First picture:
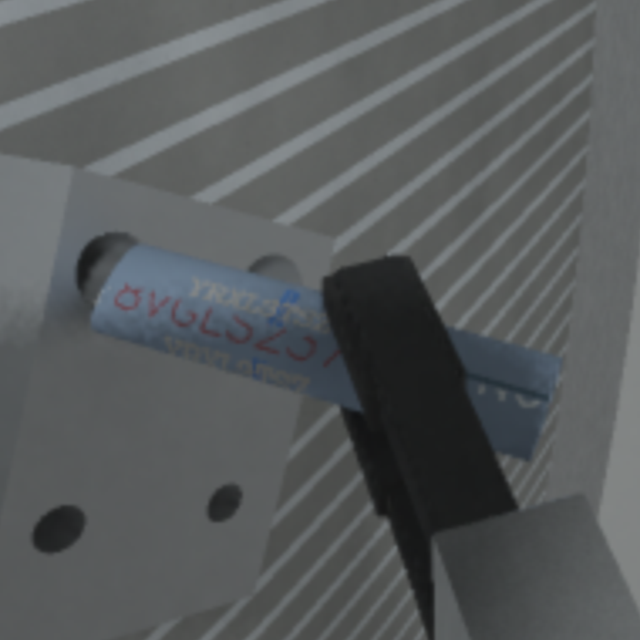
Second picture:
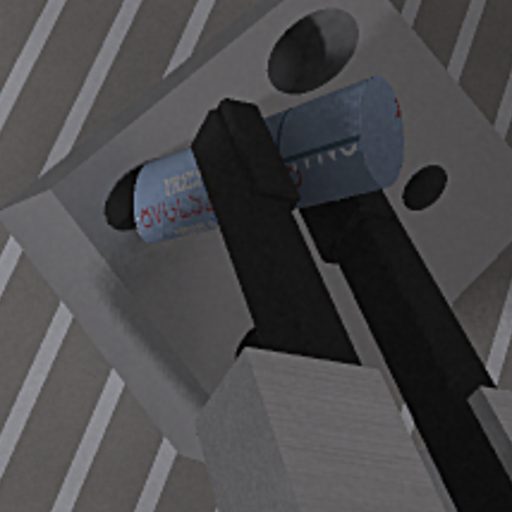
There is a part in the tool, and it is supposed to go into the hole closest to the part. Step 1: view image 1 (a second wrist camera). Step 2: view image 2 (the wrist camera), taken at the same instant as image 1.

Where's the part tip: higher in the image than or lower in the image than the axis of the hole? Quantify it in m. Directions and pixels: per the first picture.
lower, 0.002 m
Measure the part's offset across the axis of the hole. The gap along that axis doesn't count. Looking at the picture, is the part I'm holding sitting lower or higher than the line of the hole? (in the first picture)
lower
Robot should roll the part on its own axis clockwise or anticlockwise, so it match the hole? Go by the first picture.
clockwise
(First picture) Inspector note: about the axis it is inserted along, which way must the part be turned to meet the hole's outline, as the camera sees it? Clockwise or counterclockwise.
clockwise
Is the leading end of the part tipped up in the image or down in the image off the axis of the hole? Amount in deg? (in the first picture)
up, 2°
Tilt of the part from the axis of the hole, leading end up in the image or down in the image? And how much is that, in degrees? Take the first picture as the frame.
up, 2°
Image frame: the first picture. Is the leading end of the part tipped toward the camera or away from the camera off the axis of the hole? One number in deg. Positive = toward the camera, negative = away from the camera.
+9
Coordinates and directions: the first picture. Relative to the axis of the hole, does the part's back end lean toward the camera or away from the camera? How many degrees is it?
away, 9°
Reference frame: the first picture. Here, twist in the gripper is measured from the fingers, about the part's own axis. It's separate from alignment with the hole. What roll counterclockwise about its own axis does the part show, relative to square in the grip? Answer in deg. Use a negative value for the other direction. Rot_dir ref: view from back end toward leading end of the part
0
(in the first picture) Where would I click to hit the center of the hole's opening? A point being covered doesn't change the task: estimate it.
(115, 271)
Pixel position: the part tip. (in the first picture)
(119, 286)
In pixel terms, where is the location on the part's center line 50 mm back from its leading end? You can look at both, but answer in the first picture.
(466, 385)
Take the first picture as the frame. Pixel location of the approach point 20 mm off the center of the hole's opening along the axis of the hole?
(240, 299)
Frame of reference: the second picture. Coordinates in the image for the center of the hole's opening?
(143, 194)
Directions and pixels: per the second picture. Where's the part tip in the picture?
(151, 202)
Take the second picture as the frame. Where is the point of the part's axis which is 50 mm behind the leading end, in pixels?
(327, 147)
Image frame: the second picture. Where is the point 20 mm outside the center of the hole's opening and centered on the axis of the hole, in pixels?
(188, 180)
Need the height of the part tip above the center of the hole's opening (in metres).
0.001 m
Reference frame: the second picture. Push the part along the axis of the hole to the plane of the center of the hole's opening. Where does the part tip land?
(148, 203)
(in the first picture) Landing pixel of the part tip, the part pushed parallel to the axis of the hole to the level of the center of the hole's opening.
(111, 284)
